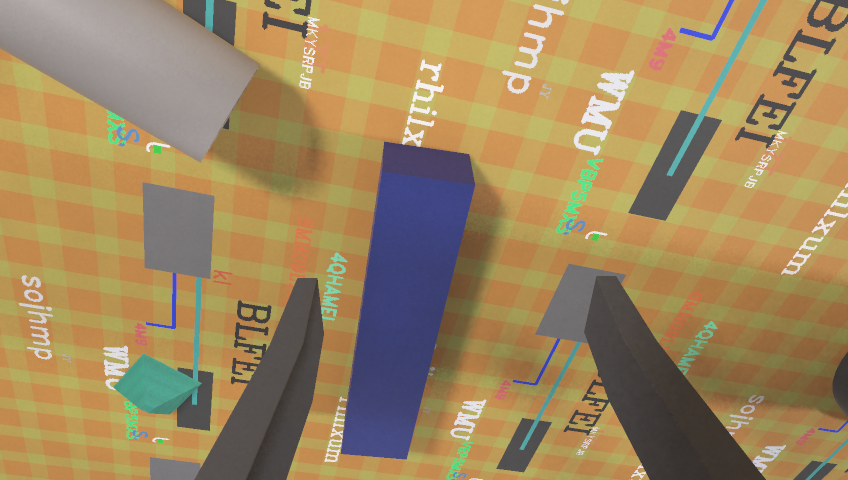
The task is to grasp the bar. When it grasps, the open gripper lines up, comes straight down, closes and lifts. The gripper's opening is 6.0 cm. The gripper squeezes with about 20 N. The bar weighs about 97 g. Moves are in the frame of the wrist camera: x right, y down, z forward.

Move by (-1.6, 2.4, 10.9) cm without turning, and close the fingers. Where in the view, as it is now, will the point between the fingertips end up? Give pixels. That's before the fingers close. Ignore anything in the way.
(401, 335)

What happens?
It's held firmly, and lifts cleanly.

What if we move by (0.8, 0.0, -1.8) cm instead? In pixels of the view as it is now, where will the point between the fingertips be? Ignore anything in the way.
(504, 316)

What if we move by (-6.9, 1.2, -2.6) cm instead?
(77, 390)

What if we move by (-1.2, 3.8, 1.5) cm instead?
(402, 454)

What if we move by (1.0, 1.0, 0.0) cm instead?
(499, 351)

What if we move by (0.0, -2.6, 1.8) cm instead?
(452, 194)

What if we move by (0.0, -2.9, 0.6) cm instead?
(454, 178)

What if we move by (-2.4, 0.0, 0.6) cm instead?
(352, 303)

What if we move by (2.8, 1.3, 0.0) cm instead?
(582, 366)
